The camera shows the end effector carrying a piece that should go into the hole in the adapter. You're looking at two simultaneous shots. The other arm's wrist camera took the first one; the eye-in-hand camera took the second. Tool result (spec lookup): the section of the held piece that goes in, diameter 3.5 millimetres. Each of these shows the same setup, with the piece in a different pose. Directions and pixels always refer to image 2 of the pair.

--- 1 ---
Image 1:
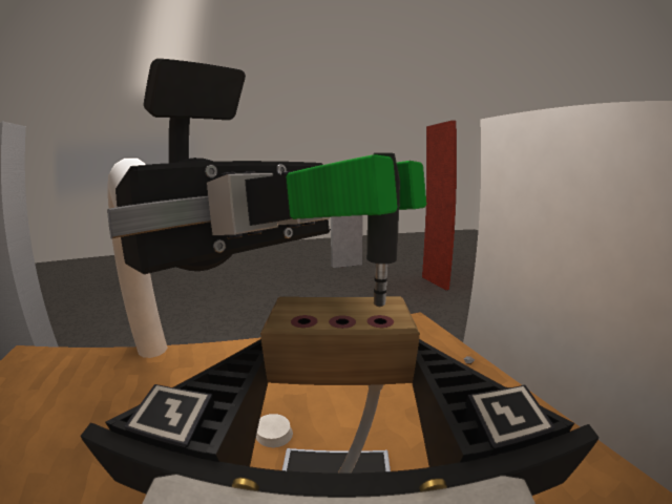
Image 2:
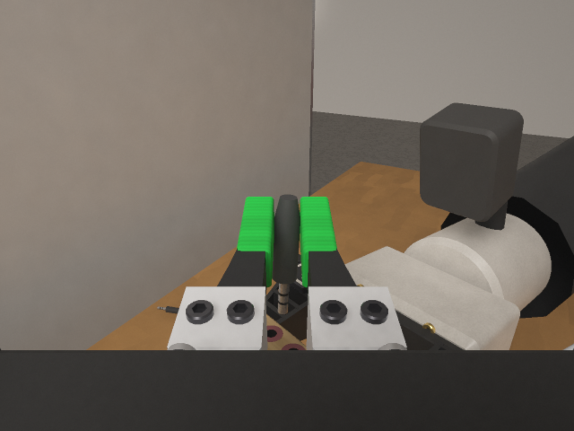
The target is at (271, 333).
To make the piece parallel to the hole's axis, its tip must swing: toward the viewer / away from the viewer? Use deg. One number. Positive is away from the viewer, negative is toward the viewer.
1.6
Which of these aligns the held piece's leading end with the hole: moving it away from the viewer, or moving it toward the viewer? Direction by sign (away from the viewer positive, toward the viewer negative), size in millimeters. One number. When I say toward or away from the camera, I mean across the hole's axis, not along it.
-2
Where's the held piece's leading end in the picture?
(282, 312)

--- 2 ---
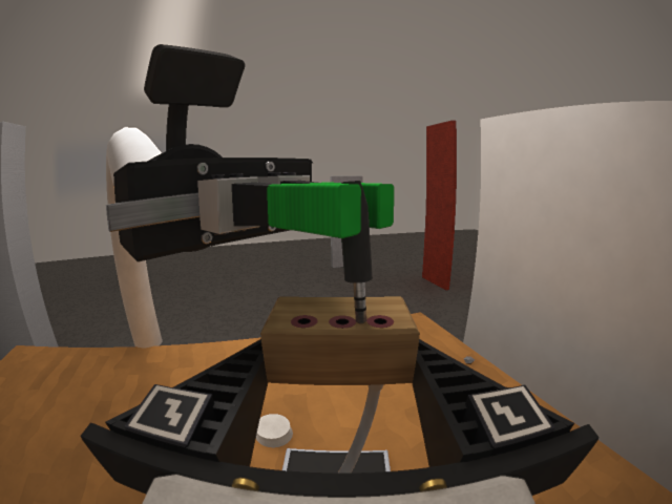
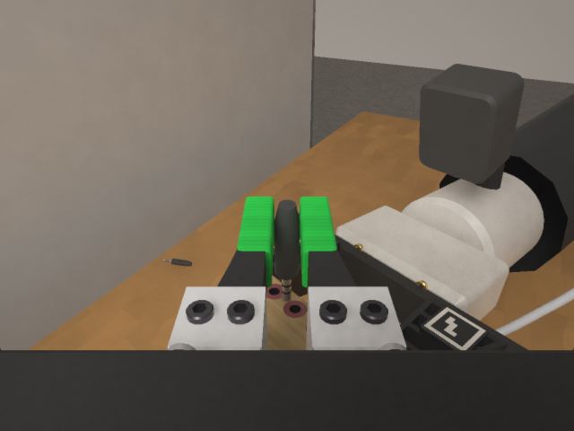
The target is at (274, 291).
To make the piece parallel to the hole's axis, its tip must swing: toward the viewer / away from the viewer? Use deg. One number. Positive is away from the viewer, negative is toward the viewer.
-5.8
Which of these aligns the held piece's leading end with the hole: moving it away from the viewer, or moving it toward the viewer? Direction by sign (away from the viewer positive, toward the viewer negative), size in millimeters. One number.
4
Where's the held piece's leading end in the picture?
(286, 298)

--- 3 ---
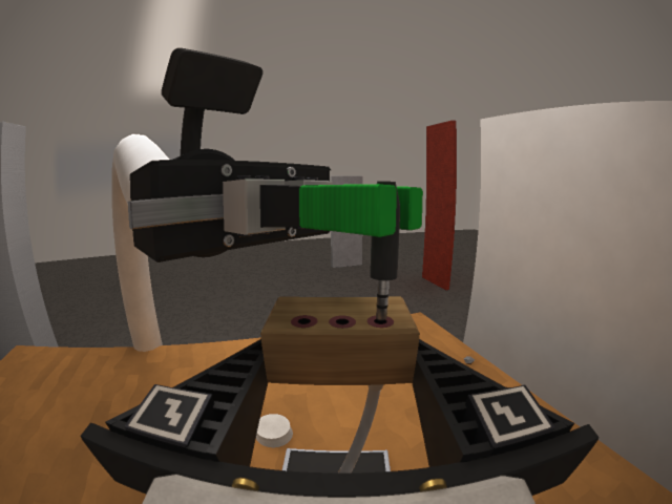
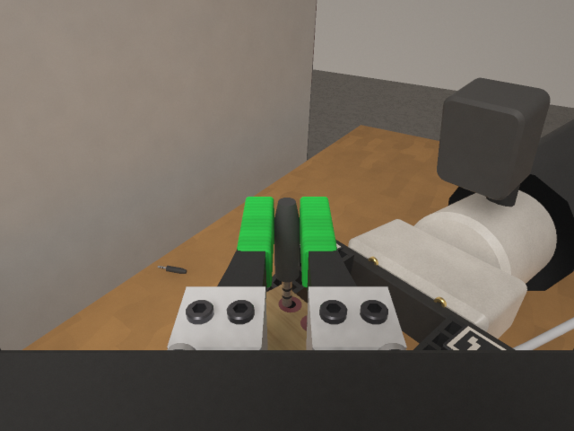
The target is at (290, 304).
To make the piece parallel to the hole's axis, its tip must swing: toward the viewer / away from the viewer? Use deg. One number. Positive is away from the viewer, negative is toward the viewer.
-1.6
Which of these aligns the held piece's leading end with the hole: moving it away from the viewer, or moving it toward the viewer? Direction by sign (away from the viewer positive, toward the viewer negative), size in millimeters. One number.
0
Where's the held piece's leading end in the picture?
(287, 304)

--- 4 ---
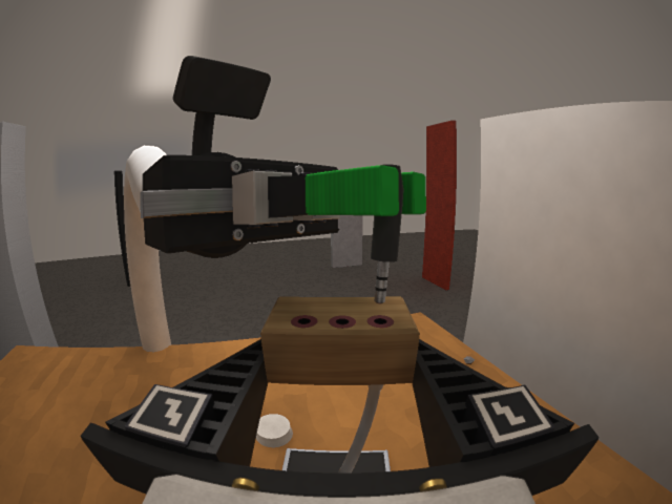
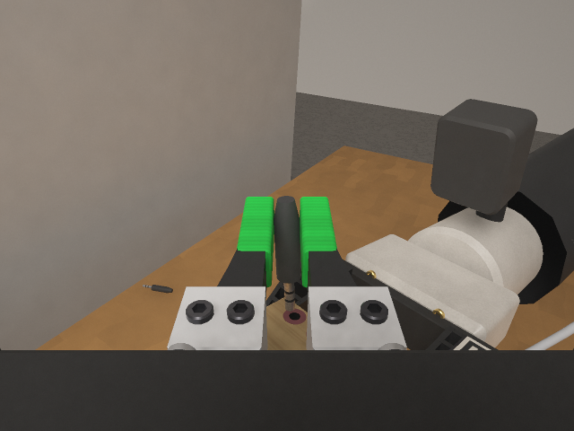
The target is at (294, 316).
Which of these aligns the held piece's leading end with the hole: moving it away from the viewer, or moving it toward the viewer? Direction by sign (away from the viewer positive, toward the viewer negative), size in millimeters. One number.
2
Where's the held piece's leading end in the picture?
(290, 308)

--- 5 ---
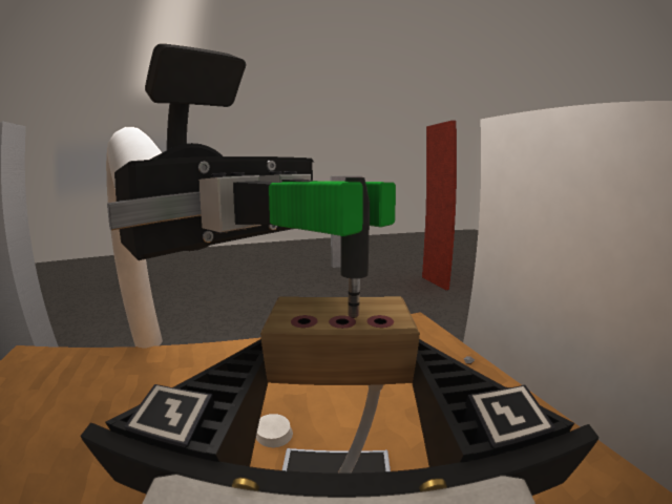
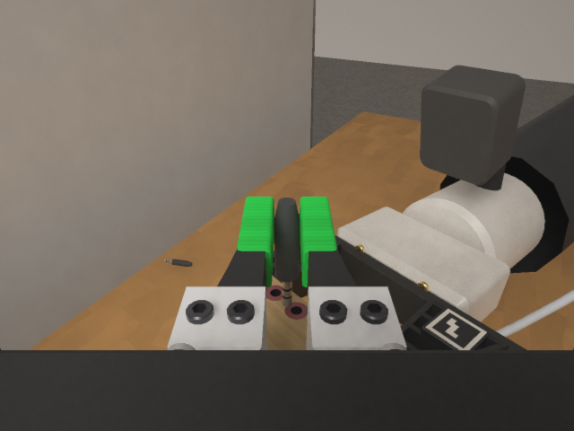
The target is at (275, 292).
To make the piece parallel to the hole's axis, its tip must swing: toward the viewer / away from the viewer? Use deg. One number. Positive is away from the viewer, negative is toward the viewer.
0.0
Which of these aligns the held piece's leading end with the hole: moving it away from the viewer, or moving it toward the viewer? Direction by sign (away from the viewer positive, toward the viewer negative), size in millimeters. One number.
7
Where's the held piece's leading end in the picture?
(287, 304)
